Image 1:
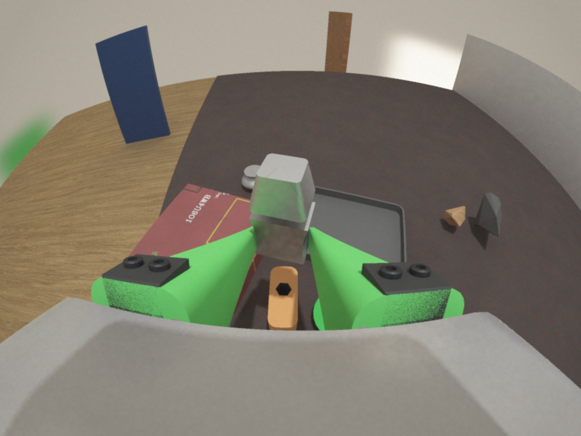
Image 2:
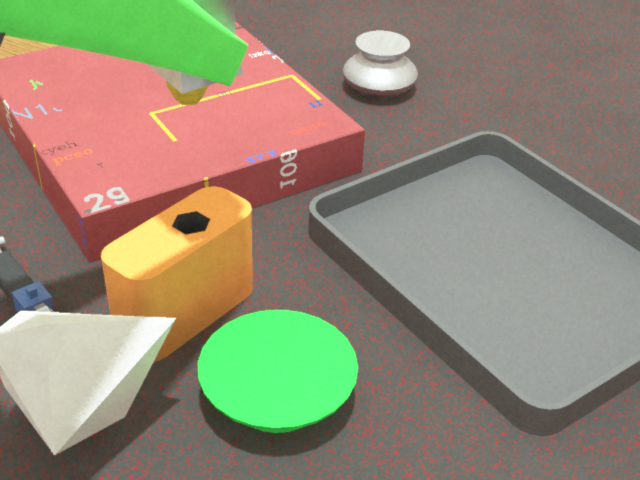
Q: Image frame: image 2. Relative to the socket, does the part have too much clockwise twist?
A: Yes.
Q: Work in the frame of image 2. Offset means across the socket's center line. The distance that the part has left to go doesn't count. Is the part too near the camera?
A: No
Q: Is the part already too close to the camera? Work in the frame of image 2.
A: No
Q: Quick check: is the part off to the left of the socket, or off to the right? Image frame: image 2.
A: It's off to the right.
